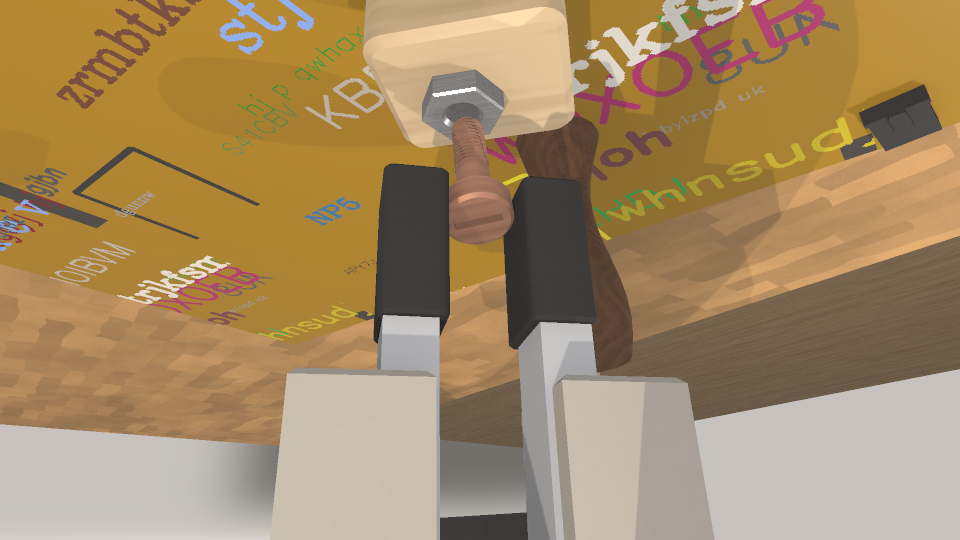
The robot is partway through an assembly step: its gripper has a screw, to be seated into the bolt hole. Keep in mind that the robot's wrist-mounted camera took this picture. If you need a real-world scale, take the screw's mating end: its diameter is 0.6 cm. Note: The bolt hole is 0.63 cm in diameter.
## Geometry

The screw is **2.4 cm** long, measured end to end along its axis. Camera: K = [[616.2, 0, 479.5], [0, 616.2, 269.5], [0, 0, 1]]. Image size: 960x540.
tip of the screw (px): [467, 129]
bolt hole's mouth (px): [462, 116]
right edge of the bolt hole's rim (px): [479, 116]
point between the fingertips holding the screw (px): [477, 195]
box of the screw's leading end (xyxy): [451, 116, 482, 142]
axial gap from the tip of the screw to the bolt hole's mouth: 3.0 mm
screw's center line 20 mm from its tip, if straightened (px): [469, 225]
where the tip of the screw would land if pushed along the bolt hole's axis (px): [466, 116]
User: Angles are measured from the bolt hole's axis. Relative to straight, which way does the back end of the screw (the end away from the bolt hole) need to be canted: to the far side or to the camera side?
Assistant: Far side
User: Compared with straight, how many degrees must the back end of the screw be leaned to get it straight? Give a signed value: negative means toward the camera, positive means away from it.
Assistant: +17.1°
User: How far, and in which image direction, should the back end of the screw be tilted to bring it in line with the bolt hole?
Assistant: 3.4° to the left
